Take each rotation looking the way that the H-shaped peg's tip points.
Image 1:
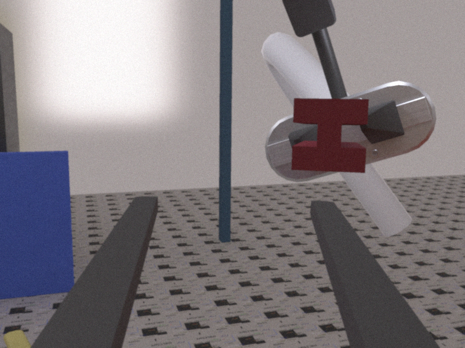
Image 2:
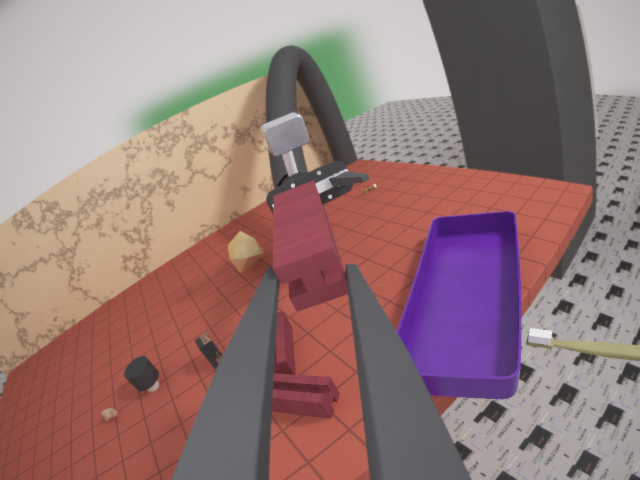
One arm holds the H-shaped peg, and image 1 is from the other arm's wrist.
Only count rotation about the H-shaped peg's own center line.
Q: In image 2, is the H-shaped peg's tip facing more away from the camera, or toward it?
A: away
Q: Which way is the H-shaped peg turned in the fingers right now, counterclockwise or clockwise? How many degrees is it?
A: 19° counterclockwise
